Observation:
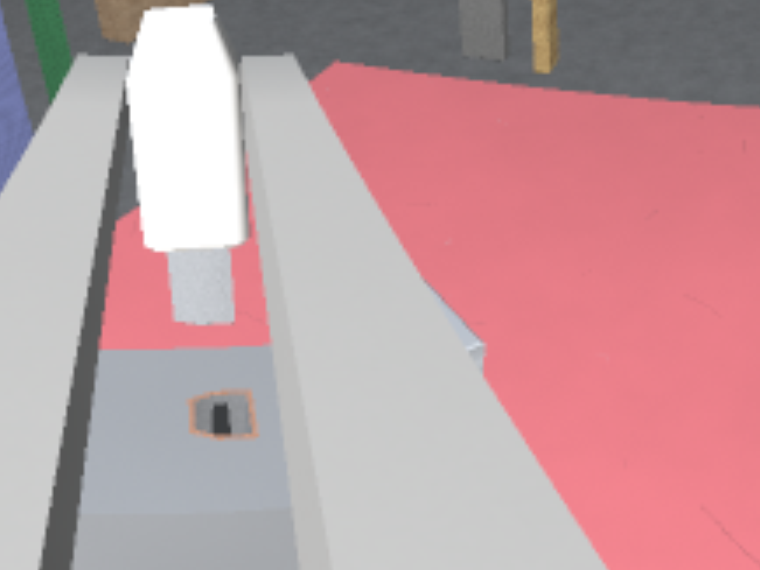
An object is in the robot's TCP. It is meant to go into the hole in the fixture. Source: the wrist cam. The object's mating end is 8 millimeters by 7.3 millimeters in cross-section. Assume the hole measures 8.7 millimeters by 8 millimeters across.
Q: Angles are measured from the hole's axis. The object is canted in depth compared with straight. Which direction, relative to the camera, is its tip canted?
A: Toward the camera

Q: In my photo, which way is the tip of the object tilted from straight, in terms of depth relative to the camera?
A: Toward the camera

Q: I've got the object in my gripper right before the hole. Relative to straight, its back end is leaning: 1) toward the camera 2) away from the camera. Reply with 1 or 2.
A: 2

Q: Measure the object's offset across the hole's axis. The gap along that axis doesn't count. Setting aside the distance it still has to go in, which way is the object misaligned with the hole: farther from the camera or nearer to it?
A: Nearer

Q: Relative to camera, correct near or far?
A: Far

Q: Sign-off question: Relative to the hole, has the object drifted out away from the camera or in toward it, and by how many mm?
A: In toward the camera, 4 mm

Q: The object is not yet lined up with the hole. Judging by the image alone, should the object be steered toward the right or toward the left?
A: Toward the right

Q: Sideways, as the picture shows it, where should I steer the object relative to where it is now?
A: Further right

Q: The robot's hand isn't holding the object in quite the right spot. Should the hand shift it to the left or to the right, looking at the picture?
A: It should shift it to the right.

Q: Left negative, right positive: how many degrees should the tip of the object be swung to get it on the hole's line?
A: -5°

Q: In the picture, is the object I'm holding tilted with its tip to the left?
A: No

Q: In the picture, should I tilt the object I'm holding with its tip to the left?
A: Yes
